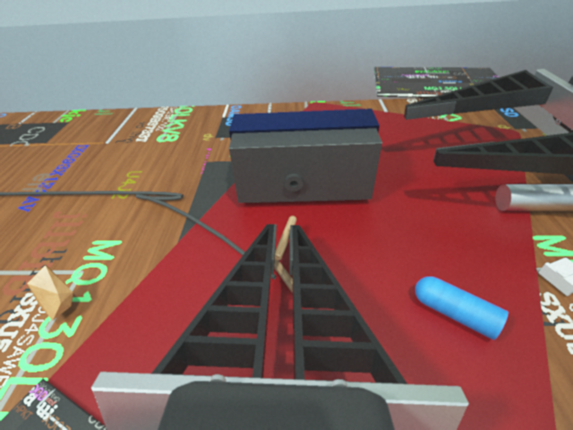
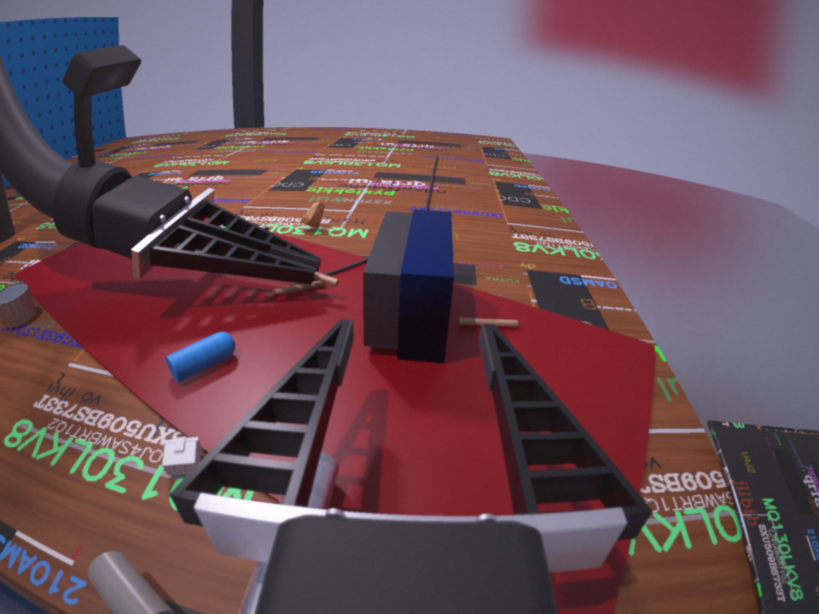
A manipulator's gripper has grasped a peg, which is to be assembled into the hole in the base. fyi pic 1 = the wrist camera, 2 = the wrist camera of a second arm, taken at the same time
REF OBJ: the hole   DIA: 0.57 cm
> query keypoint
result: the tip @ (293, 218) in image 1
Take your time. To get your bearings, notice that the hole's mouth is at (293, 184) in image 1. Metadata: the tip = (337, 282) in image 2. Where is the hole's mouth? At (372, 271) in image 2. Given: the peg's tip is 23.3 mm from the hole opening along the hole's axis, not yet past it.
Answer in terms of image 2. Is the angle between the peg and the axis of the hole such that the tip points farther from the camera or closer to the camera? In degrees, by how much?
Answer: closer, 9.3°
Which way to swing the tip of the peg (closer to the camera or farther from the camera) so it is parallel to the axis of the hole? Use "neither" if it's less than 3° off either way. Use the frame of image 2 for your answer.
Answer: farther
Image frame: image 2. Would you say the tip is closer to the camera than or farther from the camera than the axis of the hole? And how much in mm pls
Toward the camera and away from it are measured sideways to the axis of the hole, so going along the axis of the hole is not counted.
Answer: farther, 6.0 mm
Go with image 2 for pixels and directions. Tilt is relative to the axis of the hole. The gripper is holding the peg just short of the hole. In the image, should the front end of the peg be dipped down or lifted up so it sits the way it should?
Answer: up
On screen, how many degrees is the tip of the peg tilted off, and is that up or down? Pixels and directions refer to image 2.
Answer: 13.2°, down
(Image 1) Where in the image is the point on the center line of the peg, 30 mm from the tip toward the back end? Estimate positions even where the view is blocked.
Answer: (281, 247)
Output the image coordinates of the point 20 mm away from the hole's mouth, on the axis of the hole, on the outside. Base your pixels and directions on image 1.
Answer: (294, 202)
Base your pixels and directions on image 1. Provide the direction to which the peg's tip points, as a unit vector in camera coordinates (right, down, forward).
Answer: [0.27, -0.55, 0.79]
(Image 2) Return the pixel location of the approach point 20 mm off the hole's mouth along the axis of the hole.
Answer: (341, 269)
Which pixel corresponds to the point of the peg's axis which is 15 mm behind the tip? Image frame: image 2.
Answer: (318, 276)
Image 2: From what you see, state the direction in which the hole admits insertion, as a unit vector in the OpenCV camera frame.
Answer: [1.00, 0.08, -0.04]
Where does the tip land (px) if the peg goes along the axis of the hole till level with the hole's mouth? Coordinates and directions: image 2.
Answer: (372, 285)
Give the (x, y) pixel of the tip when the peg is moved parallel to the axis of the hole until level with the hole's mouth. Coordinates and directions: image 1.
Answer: (292, 196)
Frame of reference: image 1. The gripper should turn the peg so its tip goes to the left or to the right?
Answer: So the tip goes to the left.
